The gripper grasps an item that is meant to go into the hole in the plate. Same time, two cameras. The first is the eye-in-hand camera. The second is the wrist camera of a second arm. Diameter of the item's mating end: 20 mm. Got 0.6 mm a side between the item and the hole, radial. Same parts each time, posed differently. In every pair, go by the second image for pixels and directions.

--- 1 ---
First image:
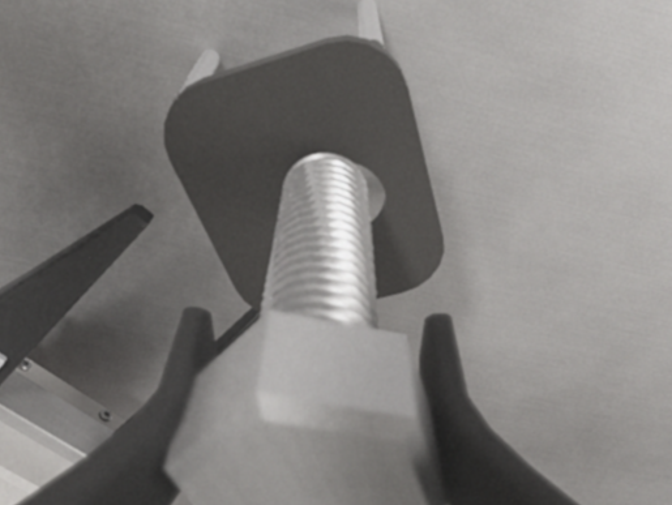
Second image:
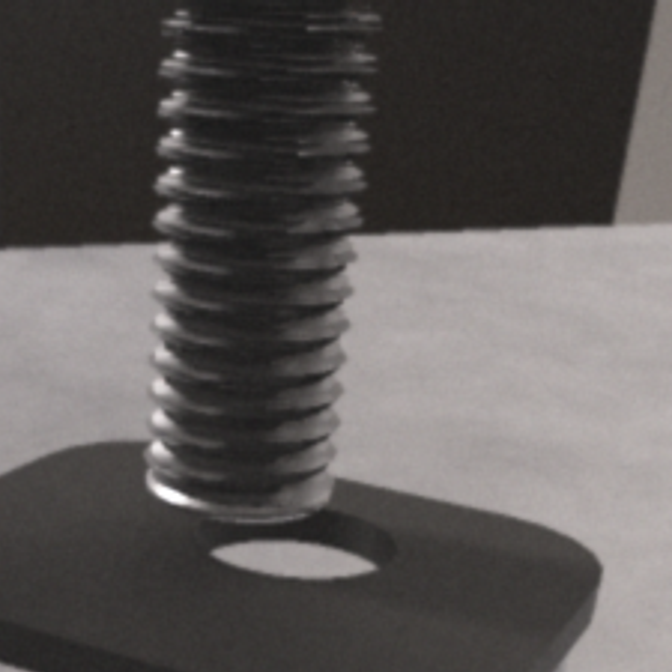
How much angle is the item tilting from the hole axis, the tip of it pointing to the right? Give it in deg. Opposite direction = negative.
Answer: 0
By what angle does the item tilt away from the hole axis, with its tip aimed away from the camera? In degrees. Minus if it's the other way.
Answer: 0
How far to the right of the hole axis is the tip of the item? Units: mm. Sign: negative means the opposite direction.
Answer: -6.5
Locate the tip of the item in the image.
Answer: [237, 491]
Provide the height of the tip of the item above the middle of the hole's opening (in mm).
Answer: 4.3

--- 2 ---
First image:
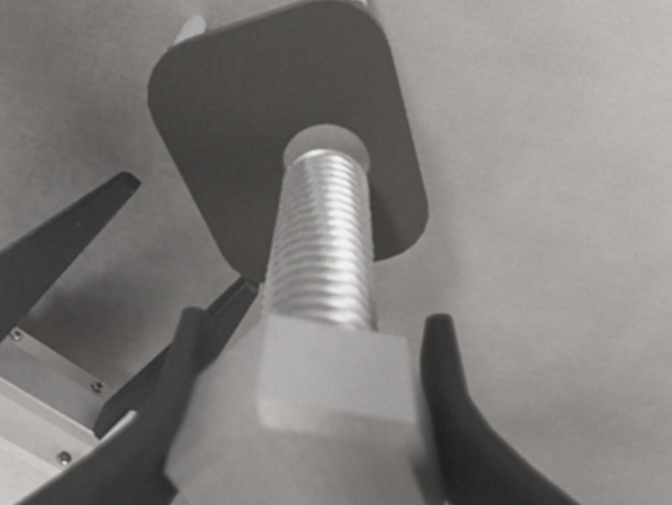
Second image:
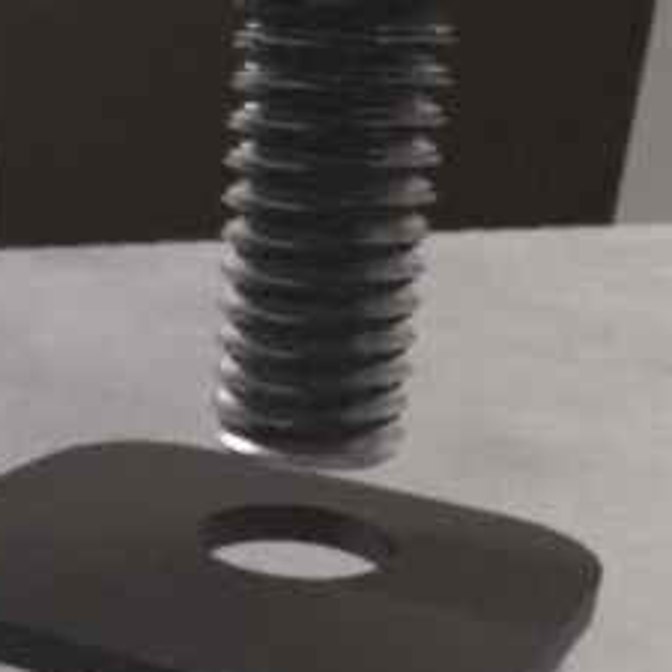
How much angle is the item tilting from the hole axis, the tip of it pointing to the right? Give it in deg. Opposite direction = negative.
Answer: 0
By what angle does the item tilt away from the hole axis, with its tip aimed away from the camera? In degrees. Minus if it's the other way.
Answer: 0
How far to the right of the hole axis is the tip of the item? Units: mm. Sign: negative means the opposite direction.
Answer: 0.0
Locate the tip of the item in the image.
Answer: [305, 442]
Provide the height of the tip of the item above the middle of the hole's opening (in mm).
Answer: 10.2
